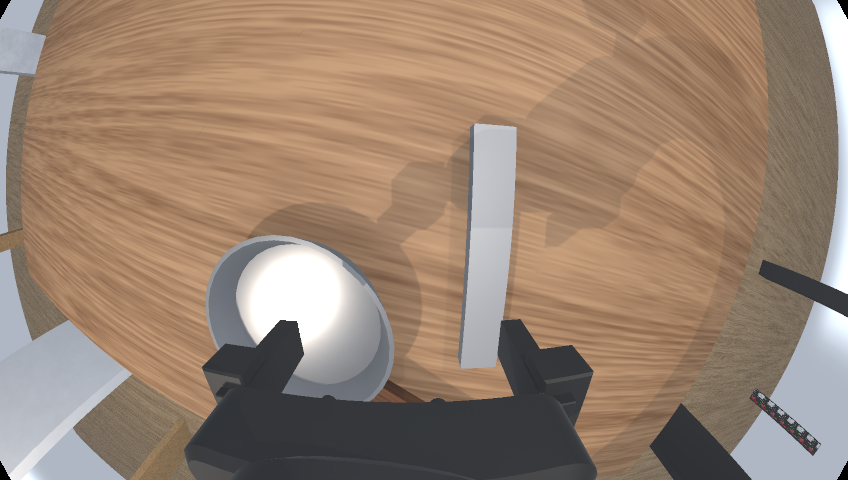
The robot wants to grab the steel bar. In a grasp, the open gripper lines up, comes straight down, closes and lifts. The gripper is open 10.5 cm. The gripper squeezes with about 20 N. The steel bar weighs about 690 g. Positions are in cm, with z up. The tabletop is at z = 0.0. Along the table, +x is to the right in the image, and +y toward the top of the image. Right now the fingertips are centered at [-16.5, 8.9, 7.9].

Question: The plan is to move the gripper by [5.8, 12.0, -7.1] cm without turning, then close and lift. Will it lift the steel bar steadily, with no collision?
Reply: No

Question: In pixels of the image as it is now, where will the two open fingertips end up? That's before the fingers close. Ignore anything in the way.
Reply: [410, 120] and [556, 126]

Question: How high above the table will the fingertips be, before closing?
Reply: 0.8 cm

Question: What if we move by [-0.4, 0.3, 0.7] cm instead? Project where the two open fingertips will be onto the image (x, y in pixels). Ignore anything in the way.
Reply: [288, 338] and [495, 340]

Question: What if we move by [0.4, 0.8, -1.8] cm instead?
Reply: [315, 310] and [499, 309]

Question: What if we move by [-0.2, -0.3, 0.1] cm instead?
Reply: [298, 342] and [495, 343]

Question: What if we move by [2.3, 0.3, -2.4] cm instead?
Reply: [350, 314] and [526, 310]

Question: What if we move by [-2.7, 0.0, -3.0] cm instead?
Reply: [279, 311] and [443, 314]

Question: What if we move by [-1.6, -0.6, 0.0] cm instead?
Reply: [277, 344] and [468, 349]
